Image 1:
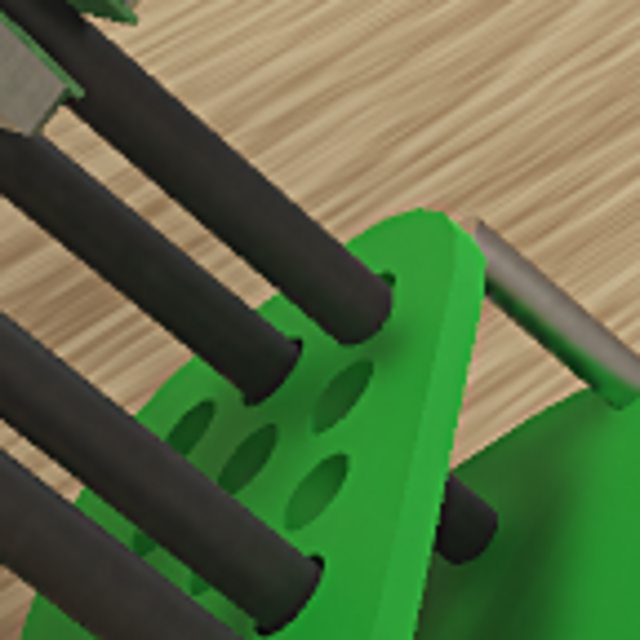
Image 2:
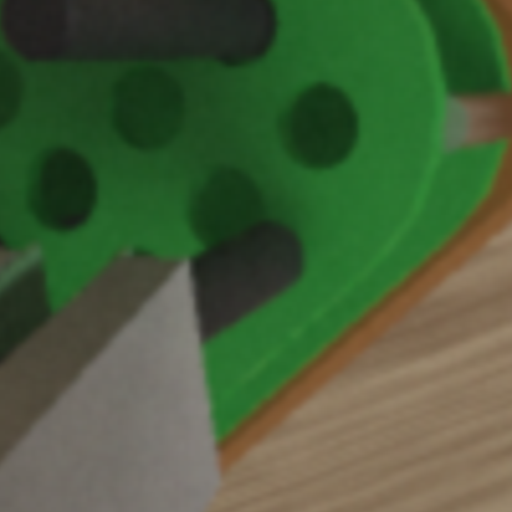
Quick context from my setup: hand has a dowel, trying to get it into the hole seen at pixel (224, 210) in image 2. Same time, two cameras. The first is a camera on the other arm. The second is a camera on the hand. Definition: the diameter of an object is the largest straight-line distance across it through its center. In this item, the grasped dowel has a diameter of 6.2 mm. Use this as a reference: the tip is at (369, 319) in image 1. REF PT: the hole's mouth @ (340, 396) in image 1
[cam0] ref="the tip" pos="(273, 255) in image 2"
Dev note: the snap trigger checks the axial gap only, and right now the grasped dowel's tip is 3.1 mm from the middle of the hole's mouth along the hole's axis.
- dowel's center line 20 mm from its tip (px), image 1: (195, 166)
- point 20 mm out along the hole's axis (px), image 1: (157, 245)
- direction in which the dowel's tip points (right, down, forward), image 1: [0.69, 0.63, 0.35]
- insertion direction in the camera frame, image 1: [0.73, 0.63, 0.27]
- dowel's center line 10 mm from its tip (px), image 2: (230, 280)
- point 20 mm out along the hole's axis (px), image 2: (130, 230)
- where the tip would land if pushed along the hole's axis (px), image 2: (285, 252)
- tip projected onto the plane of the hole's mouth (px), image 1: (397, 342)
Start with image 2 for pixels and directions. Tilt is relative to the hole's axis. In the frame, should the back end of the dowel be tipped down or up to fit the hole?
up
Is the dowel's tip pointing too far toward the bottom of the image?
No
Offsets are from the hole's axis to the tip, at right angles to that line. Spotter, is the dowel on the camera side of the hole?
Yes
